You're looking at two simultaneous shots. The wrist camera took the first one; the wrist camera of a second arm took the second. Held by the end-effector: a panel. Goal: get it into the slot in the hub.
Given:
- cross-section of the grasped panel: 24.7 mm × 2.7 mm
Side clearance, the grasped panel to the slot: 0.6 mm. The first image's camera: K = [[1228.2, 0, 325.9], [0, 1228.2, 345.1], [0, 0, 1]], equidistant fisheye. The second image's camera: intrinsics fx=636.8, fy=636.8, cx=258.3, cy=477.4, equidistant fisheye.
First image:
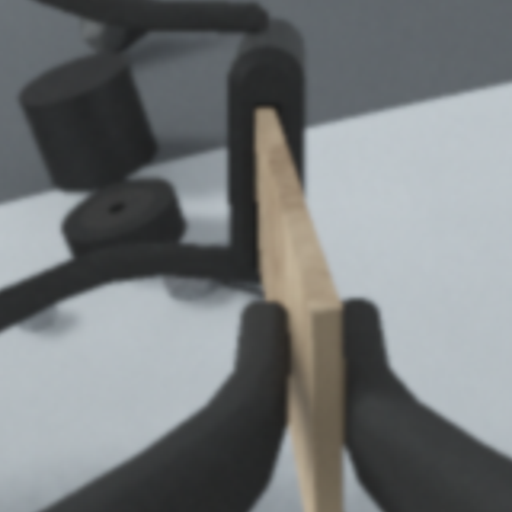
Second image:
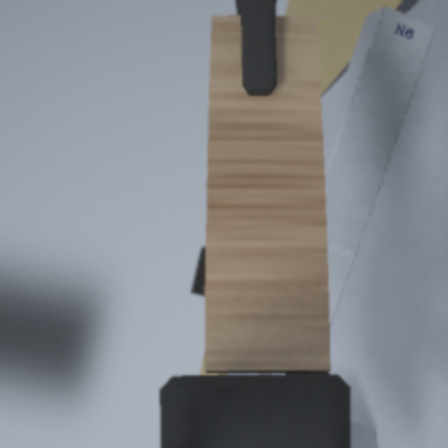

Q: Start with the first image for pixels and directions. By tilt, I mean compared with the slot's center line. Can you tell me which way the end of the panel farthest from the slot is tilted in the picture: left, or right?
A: Right

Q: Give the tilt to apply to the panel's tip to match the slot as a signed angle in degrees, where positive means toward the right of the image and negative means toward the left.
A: +5°
